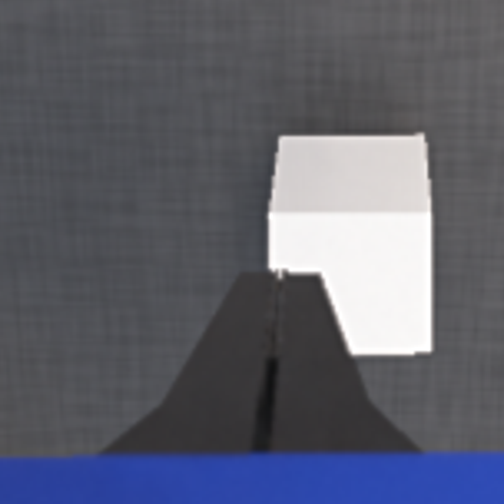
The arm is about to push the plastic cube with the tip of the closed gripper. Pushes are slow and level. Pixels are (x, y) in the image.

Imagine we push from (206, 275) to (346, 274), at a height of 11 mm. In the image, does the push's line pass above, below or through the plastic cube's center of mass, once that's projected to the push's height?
Below it

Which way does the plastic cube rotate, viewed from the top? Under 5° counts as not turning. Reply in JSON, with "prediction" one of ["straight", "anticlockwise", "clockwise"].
{"prediction": "anticlockwise"}
